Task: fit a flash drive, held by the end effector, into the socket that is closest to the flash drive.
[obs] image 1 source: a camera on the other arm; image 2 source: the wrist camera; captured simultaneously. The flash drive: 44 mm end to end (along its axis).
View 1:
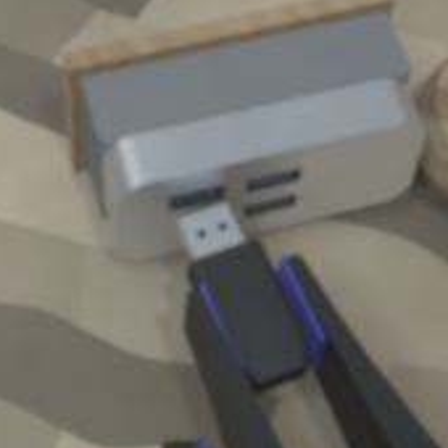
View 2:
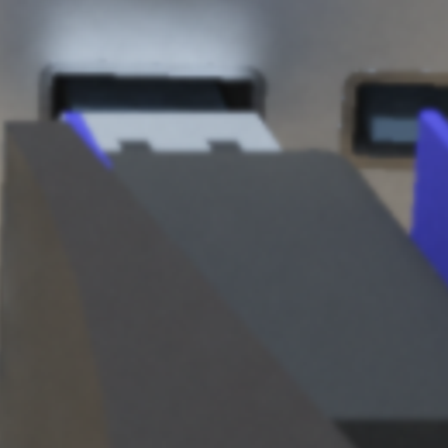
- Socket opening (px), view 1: [196, 198]
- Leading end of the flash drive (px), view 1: [201, 214]
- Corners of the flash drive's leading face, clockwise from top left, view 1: [177, 218], [226, 201], [225, 211], [176, 228]
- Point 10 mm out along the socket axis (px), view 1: [209, 234]
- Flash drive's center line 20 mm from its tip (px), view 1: [236, 287]
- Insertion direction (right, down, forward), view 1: [-0.26, -0.85, 0.46]
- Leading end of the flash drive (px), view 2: [156, 146]
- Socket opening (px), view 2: [150, 111]
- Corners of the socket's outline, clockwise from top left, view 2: [51, 70], [254, 77], [250, 153], [48, 145]
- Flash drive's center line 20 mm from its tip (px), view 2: [236, 276]
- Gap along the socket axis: 4.0 mm
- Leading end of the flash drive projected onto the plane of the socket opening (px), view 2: [150, 126]
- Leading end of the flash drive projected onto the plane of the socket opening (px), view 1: [196, 200]
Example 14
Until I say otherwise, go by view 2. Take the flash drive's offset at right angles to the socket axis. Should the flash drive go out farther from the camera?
No
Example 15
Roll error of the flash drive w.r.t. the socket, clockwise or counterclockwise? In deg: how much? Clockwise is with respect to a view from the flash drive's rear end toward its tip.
0.0°
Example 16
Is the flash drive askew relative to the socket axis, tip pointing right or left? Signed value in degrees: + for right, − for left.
-5.7
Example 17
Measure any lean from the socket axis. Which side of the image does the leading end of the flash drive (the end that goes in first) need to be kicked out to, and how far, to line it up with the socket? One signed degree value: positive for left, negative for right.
-5.7°
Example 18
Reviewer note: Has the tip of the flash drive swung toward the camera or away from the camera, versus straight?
The tip has swung 4.0° toward the camera.
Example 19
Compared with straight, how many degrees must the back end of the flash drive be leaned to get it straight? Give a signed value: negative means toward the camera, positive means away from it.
-4.0°
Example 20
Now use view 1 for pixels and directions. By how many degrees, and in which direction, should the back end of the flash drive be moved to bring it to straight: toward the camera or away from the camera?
3.3°, toward the camera
